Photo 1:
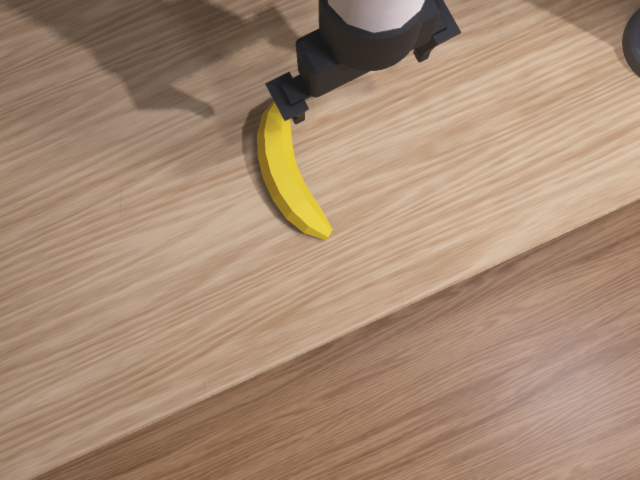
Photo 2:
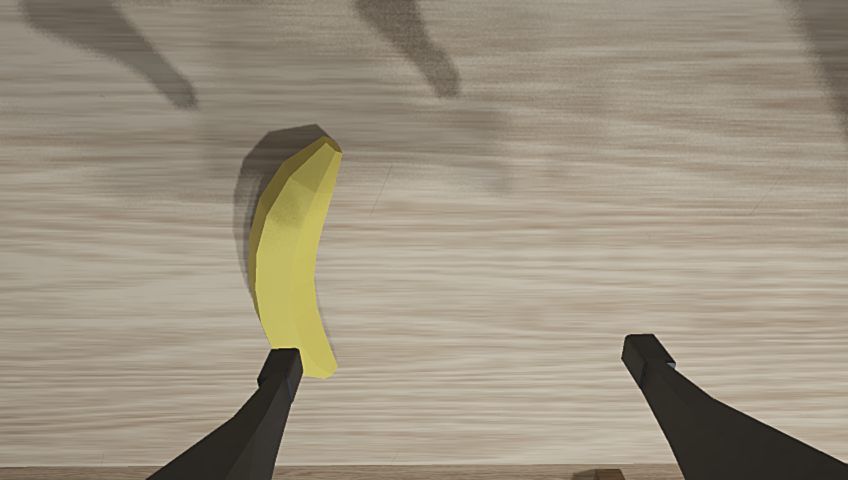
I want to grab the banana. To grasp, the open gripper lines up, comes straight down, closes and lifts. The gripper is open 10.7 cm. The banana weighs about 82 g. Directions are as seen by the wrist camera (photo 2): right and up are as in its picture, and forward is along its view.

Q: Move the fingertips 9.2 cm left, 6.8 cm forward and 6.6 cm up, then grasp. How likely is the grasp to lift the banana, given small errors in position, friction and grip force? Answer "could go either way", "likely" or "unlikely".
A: could go either way
